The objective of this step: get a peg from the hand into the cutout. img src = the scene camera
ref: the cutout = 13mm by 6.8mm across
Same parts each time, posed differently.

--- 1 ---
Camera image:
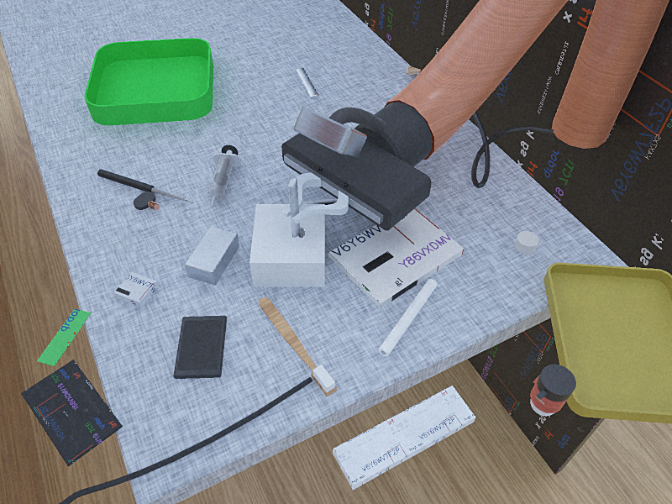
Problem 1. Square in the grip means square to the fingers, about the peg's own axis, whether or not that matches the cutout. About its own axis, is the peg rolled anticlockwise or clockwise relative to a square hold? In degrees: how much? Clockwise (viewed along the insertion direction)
anticlockwise, 19.1°
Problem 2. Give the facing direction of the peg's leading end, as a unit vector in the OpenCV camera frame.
[0.00, 0.65, 0.76]

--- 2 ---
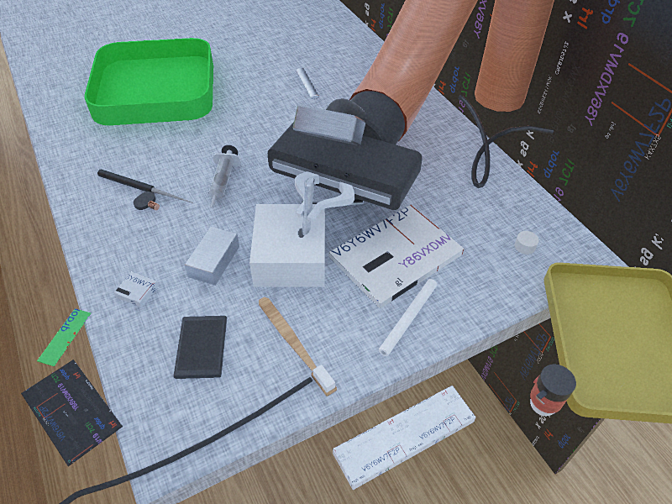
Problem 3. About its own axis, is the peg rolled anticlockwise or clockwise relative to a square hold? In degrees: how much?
clockwise, 1.6°
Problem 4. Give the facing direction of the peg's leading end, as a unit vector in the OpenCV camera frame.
[-0.09, 0.62, 0.78]

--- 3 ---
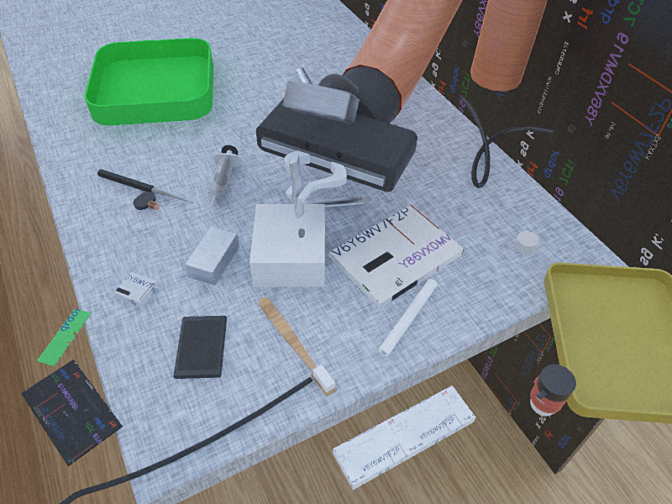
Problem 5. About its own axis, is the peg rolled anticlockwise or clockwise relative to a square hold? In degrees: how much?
clockwise, 6.2°
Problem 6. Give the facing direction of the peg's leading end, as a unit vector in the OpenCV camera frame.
[0.03, 0.65, 0.76]

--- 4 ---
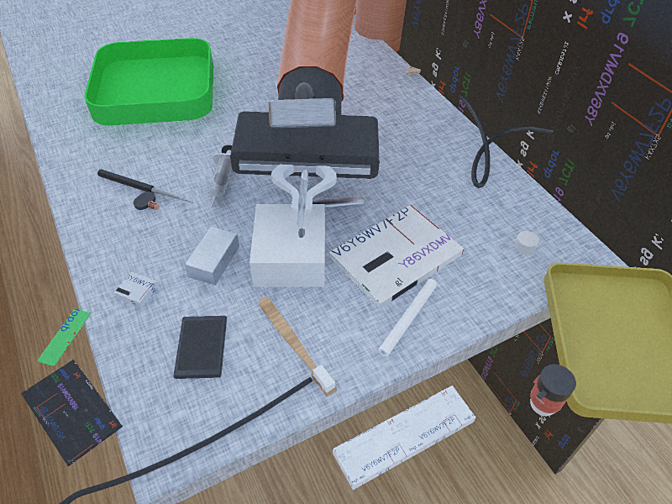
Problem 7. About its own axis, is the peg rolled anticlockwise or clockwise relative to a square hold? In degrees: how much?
clockwise, 0.1°
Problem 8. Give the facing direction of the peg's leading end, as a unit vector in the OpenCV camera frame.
[-0.11, 0.59, 0.80]
